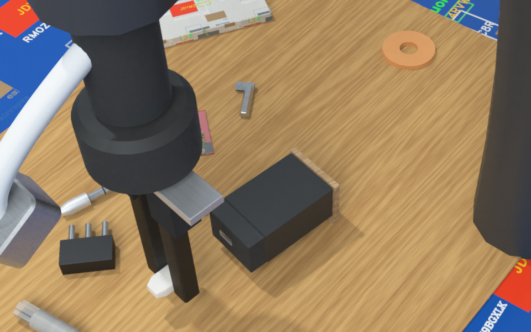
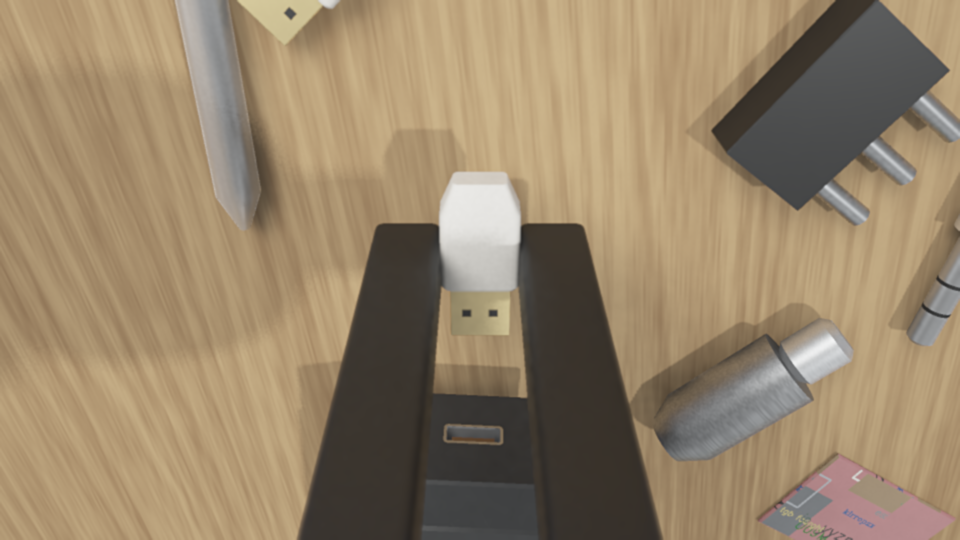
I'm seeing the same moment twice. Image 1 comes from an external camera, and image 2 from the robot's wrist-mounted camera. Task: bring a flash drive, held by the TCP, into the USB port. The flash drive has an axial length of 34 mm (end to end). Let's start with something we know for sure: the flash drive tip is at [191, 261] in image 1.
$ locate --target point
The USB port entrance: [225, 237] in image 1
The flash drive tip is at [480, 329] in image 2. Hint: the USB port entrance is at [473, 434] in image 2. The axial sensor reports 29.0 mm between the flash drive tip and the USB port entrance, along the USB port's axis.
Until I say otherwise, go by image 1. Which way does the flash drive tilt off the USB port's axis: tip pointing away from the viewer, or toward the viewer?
away
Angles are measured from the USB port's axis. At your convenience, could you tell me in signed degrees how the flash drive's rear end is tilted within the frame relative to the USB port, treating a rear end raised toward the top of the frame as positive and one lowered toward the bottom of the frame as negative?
-2°
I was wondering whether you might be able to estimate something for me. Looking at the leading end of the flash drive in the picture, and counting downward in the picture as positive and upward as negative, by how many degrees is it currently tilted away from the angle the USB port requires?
-2°
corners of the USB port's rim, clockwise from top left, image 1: [220, 230], [231, 241], [231, 245], [220, 234]
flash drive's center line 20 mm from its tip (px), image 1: [168, 279]
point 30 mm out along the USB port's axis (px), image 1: [190, 262]
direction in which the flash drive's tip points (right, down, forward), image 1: [0.73, -0.54, 0.42]
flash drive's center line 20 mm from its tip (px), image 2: [480, 245]
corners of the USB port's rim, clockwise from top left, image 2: [447, 426], [500, 428], [500, 443], [446, 440]
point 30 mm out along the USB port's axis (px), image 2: [480, 325]
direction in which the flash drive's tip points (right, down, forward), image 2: [0.00, 0.86, 0.52]
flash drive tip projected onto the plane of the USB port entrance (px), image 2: [473, 434]
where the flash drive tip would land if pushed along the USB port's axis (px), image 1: [225, 237]
